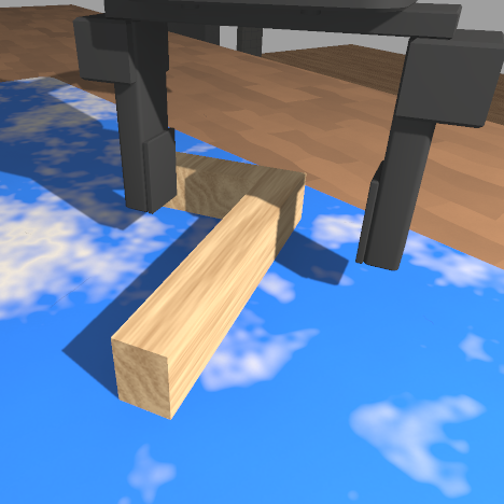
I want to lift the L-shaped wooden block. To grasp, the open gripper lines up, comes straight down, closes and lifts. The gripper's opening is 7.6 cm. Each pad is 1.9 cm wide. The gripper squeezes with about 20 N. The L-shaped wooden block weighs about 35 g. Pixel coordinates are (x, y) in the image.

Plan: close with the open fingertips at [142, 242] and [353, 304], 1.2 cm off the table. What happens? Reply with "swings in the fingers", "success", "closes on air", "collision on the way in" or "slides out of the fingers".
success
